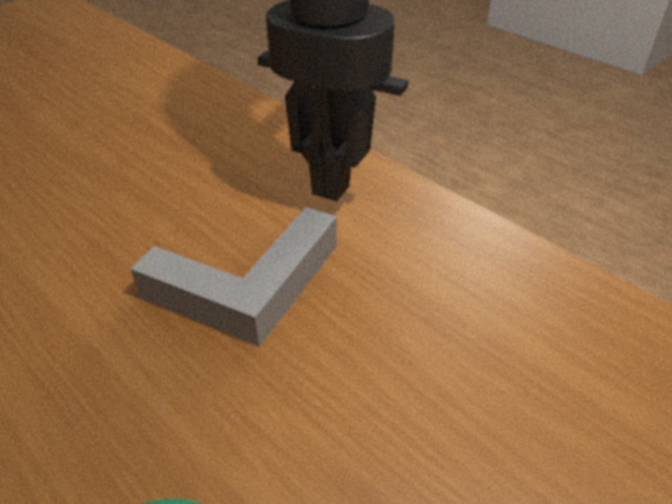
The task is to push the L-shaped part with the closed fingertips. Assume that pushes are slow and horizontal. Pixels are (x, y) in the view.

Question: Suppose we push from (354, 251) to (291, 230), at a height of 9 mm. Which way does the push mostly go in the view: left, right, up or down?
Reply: left

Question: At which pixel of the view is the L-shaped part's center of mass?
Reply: (247, 278)

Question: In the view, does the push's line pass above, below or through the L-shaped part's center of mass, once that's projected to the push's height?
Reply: Above it

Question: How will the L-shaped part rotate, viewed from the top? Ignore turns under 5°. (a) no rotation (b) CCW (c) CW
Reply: b
